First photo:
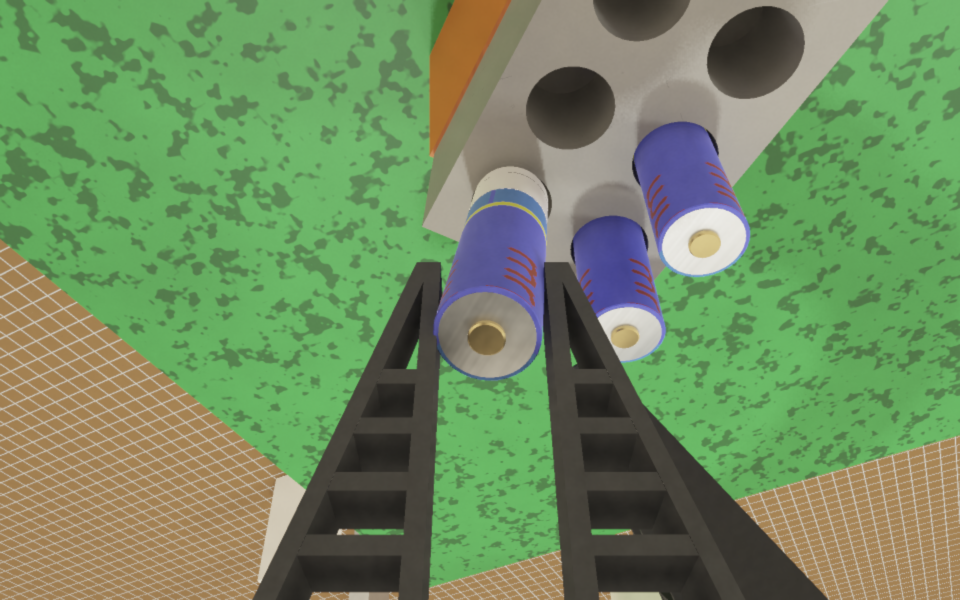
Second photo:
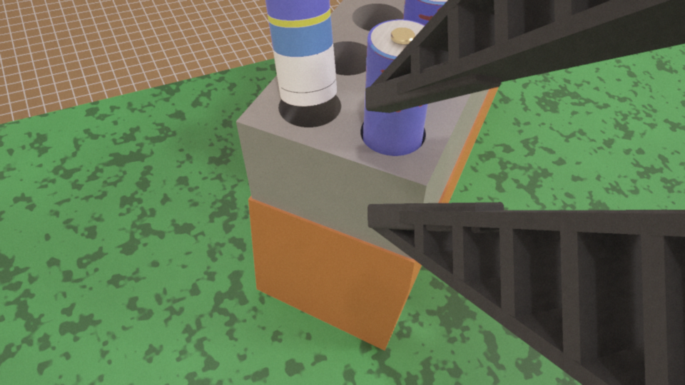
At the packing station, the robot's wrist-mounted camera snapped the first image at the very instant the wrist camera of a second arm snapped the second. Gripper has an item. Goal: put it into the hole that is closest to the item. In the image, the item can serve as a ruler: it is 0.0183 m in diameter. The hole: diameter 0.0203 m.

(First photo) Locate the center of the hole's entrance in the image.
(511, 205)
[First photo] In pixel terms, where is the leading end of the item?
(510, 202)
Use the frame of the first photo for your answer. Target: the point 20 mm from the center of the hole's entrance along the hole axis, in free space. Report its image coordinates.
(511, 252)
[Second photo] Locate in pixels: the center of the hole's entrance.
(309, 106)
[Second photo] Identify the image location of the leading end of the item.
(308, 93)
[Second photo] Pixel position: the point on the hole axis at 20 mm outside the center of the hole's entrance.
(306, 53)
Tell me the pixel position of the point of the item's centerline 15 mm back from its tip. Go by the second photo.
(303, 48)
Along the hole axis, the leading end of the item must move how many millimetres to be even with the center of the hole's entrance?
3 mm
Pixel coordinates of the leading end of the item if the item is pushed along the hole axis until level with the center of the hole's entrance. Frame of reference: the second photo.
(309, 100)
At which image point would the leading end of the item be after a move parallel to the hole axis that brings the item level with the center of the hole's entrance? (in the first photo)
(510, 195)
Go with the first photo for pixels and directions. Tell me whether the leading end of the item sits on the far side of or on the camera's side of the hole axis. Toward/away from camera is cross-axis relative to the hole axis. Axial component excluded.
Camera's side
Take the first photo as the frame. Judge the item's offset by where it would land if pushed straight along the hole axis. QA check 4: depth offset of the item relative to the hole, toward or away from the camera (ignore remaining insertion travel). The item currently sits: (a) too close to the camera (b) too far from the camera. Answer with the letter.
a
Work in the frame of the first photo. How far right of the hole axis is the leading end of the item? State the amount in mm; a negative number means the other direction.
0
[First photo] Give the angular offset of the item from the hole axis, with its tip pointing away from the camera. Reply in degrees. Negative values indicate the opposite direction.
12
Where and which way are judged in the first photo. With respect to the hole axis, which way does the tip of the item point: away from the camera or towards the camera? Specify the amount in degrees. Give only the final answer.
12° away
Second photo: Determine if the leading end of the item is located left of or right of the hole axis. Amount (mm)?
0 mm
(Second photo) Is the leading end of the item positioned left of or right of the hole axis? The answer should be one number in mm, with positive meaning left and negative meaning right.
0
